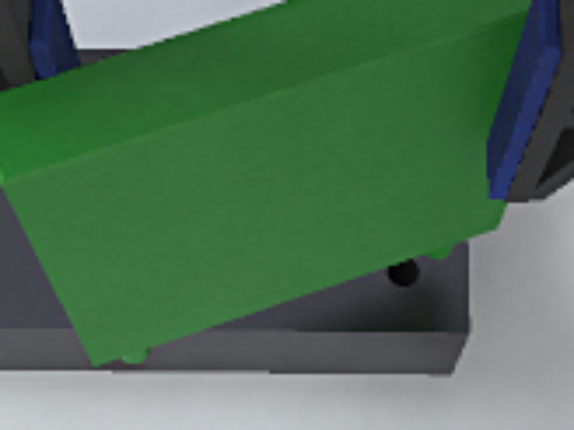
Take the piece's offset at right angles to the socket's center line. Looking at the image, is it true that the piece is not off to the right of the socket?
No
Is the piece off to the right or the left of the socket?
It's off to the right.
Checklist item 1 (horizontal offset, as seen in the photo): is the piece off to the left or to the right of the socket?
Right
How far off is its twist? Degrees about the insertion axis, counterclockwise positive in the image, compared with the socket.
+21
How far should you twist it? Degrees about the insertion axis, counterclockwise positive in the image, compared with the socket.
-21
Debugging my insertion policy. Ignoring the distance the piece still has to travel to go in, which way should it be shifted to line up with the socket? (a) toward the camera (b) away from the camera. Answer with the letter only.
b
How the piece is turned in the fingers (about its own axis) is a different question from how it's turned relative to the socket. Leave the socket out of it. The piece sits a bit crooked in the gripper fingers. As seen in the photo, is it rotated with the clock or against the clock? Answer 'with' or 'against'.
against
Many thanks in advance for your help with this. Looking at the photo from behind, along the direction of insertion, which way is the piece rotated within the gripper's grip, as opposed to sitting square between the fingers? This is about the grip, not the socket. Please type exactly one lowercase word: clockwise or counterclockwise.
counterclockwise
